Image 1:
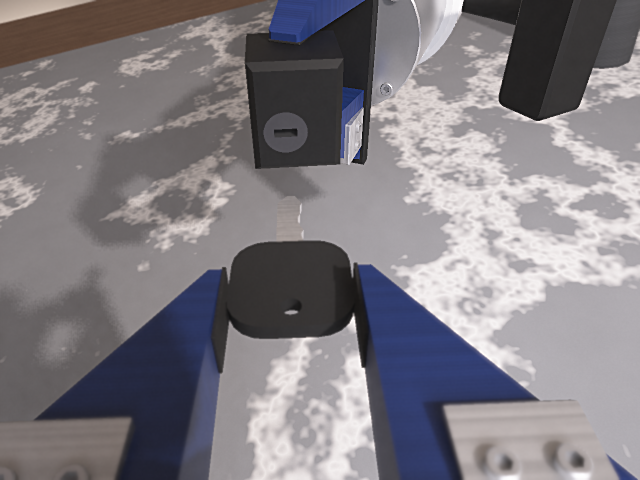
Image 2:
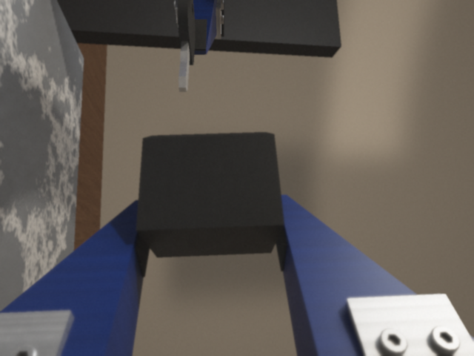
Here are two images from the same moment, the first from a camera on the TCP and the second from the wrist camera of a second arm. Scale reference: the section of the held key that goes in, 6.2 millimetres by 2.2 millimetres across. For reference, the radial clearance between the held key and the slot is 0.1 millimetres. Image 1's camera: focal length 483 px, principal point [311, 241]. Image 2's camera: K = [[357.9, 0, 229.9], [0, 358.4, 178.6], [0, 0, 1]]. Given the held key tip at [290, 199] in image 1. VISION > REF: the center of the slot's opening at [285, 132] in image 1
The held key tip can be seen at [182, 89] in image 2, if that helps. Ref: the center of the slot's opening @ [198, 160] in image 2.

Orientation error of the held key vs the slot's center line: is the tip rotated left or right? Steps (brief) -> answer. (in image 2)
Tip at [182, 89]
30 mm back along its center line: [187, 23]
If it were straight, that would be at [183, 20]
The difference has a component of 3.4 px right
At about 2.91 px/mm, that's 3.4 / 2.91 = 1.2 mm
Its back end leans asin(1.2 / 30) = 2° that way, so its tip points left
So: Left

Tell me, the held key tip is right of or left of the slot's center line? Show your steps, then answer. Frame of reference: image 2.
Tip at [182, 89], slot at [198, 160]
Gap along the axis ≈ 25.1 mm
Pushed straight in, it lands at [181, 161]
Its miss has a component of 17.2 px left
Scale that way ≈ 3.6 px/mm
Offset = 17.2 / 3.6 = 4.8 mm
So: Left

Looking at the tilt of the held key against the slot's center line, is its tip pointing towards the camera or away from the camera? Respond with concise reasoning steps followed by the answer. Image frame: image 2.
Tip at [182, 89]
30 mm back along its center line: [187, 23]
If it were straight, that would be at [183, 20]
The difference has a component of 3.0 px away from the camera
At about 2.37 px/mm, that's 3.0 / 2.37 = 1.3 mm
Its back end leans asin(1.3 / 30) = 2° that way, so its tip points towards the camera
So: Towards
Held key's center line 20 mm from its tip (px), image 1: [291, 252]
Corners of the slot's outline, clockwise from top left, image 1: [273, 129], [297, 128], [297, 136], [274, 137]
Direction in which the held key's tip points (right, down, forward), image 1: [-0.04, -0.62, 0.78]
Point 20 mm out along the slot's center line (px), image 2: [198, 102]
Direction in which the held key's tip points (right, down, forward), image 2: [0.01, 0.88, -0.47]
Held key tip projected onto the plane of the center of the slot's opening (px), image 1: [286, 148]

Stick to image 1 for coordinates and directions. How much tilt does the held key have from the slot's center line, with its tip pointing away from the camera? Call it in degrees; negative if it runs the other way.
2

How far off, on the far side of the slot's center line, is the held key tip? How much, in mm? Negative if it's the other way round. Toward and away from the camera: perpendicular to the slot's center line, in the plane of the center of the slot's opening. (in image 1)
4.8

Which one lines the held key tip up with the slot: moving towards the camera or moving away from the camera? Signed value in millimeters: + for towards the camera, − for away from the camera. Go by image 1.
4.8
